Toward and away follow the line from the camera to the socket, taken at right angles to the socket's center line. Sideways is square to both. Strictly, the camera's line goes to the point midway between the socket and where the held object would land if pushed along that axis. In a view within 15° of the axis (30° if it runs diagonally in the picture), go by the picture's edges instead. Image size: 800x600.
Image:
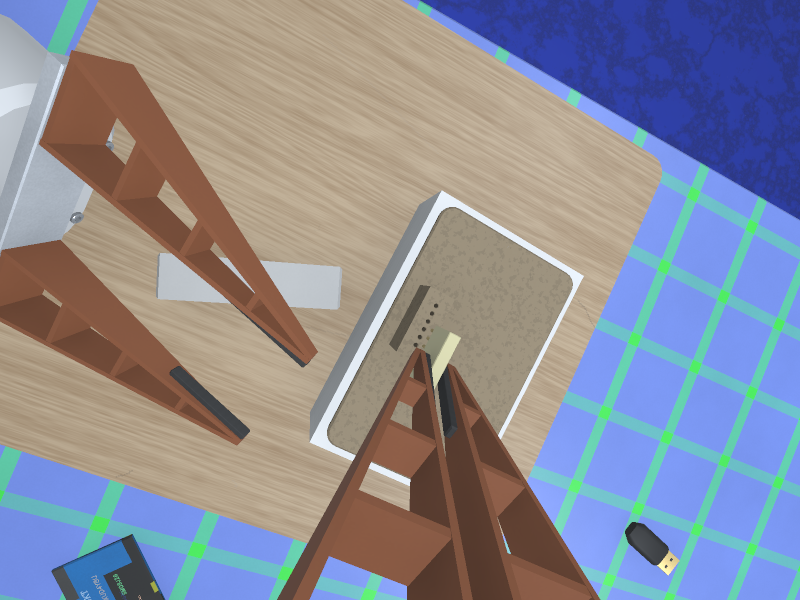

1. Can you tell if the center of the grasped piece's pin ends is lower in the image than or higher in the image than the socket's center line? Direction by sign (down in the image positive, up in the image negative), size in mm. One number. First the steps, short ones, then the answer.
Leading end at (421, 350), socket at (426, 325)
Gap along the axis ≈ 1.2 mm
Pushed straight in, it lands at (421, 349)
Its miss has a component of 23.3 px down in the image
Scale that way ≈ 2.53 px/mm
Offset = 23.3 / 2.53 = 9.2 mm
Answer: +9.2

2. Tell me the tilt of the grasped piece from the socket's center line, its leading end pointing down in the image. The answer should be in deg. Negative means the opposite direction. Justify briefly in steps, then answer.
Leading end at (421, 350)
20 mm back along its center line: (435, 360)
If it were straight, that would be at (435, 360)
The difference has a component of 0.0 px down in the image
At about 2.87 px/mm, that's 0.0 / 2.87 = 0.0 mm
Its tail end leans asin(0.0 / 20) = 0° that way
Answer: 0

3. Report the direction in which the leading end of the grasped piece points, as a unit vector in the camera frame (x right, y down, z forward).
[-0.19, -0.06, 0.98]
